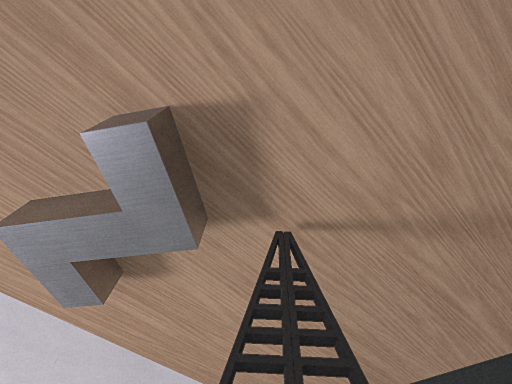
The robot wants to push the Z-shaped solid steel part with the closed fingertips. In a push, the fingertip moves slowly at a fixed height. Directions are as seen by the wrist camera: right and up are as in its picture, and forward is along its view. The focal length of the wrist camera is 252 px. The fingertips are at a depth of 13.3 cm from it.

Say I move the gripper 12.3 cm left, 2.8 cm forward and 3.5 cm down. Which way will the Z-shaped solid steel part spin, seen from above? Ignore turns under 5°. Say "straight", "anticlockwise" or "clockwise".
clockwise
